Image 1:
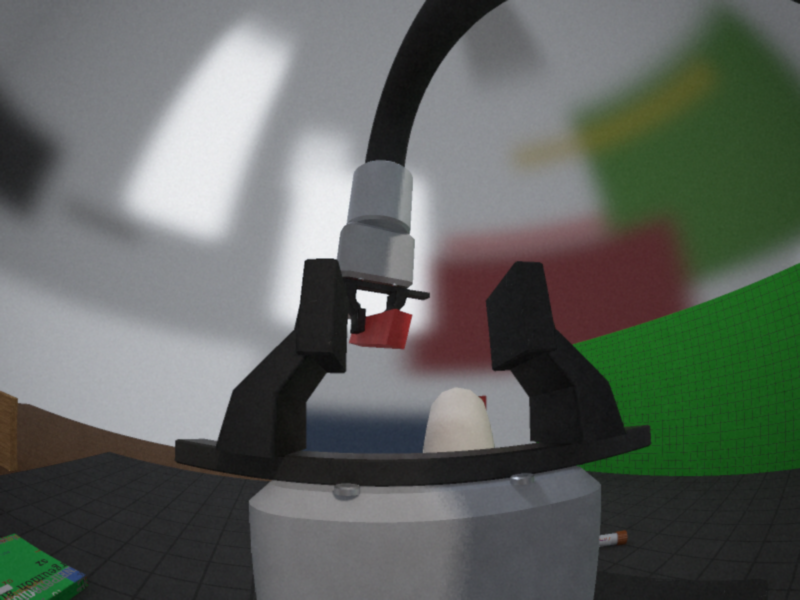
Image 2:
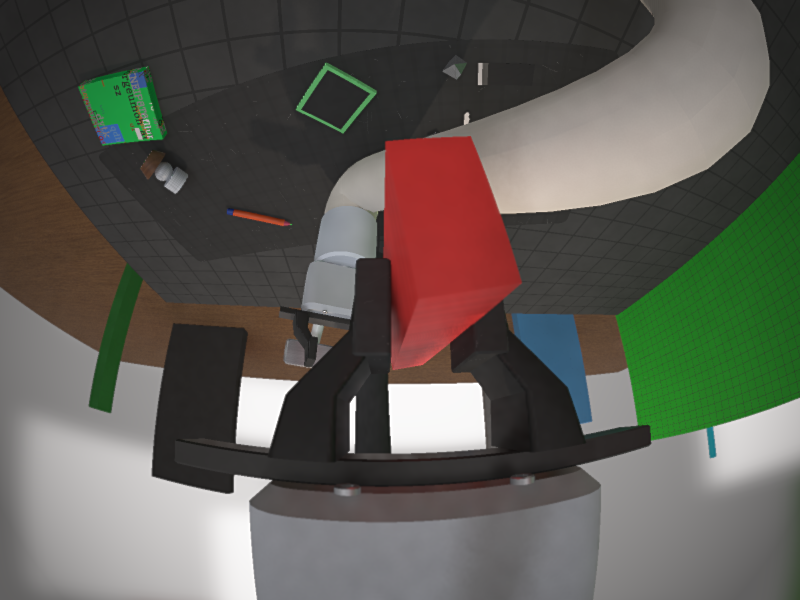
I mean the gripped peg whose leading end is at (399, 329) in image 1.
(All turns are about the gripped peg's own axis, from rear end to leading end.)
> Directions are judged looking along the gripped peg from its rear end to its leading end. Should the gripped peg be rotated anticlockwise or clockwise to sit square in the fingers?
clockwise

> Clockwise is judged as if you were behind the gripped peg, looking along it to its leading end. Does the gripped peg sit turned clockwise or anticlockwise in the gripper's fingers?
anticlockwise
